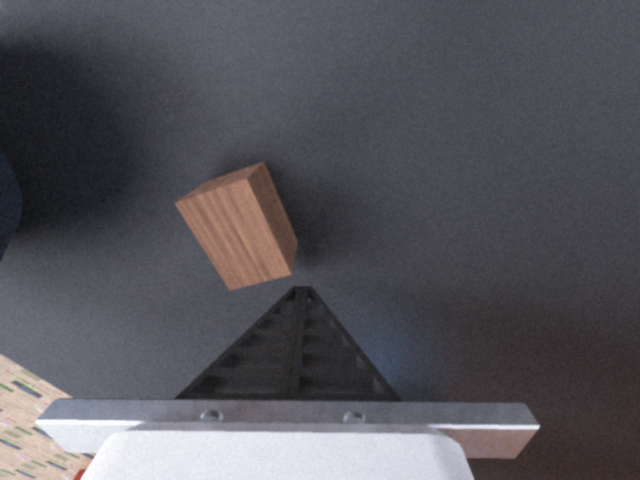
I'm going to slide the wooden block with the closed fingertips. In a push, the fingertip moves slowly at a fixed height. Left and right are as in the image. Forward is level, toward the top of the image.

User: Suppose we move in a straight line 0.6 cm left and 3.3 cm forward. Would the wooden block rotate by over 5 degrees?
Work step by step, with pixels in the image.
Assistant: The push goes from [302, 289] to [285, 225].
In the image, it goes mostly up.
The center of mass is at [247, 225].
The push's line passes right of the center of mass.
Pushing up, right of the center of mass, turns it counterclockwise.
Answer: Yes

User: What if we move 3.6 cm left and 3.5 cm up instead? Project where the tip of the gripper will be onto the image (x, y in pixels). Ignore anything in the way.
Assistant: [189, 357]

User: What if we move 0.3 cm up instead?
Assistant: [303, 294]

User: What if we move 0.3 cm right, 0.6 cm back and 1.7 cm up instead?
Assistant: [306, 327]
